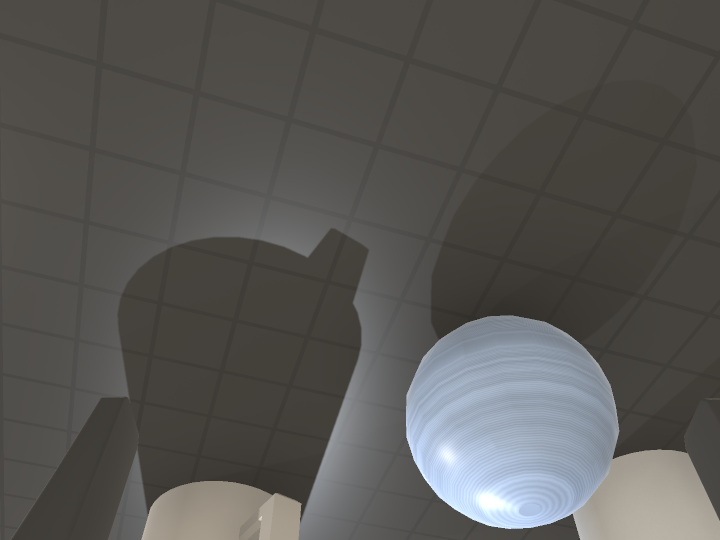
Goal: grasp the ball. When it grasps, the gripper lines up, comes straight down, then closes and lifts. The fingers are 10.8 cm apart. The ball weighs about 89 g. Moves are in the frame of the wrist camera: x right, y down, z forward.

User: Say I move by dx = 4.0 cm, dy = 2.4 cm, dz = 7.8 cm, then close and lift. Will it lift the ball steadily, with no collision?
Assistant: Yes

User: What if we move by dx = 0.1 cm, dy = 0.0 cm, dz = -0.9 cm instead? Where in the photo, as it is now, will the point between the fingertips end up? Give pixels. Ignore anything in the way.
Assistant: [423, 428]
